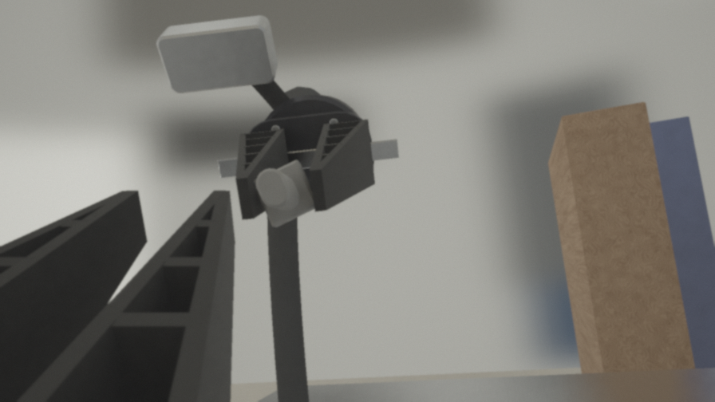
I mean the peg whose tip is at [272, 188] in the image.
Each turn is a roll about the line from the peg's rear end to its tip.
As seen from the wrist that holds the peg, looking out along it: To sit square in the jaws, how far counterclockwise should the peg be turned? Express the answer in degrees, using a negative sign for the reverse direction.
19.2
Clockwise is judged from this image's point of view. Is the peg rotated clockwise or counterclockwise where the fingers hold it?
Counterclockwise
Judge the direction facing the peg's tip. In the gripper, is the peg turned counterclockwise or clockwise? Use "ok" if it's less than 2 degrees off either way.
Counterclockwise
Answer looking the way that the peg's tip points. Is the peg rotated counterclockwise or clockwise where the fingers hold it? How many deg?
Clockwise, 19.2 degrees
